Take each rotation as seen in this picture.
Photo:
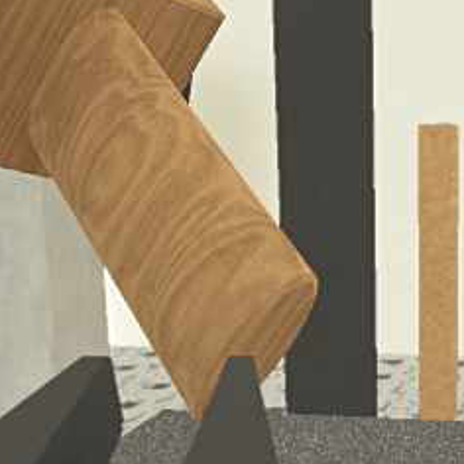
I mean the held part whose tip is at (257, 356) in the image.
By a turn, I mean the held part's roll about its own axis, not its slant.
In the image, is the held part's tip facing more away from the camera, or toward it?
Toward
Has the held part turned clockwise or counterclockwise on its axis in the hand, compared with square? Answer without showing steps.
Clockwise
